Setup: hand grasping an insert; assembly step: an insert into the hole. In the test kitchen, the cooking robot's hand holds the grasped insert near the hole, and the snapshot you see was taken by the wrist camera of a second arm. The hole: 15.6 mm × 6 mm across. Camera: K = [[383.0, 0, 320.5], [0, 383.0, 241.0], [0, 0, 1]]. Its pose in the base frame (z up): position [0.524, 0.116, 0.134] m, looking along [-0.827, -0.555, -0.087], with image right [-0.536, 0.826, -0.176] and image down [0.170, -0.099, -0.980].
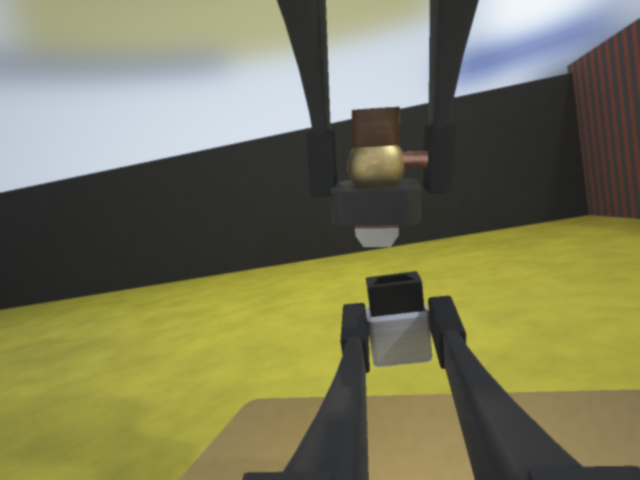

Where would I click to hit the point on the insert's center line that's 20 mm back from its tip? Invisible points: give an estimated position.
(376, 191)

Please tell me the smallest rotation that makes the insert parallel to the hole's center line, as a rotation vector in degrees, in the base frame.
[4, 3, -1]

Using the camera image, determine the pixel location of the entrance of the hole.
(392, 278)

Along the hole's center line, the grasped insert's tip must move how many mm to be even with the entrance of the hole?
14 mm

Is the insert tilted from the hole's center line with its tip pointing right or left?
Left

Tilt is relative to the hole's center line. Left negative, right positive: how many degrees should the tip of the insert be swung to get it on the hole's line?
5°

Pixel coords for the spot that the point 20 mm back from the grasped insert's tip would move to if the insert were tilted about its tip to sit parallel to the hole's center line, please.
(371, 191)

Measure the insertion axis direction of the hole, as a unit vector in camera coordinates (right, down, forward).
[0.15, 0.94, 0.29]

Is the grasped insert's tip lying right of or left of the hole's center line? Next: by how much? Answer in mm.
Left, 4 mm

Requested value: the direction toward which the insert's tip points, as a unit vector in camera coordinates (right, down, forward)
[0.06, 0.96, 0.29]

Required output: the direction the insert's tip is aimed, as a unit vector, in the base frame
[-0.11, -0.21, -0.97]

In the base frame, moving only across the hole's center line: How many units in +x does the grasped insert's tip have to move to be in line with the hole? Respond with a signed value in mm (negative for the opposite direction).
-2

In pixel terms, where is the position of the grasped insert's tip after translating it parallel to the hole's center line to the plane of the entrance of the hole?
(381, 279)

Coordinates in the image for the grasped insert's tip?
(377, 245)

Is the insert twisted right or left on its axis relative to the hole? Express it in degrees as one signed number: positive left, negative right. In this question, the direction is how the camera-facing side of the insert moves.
+10

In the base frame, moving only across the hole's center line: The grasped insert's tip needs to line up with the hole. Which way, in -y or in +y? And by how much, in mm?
+y, 4 mm
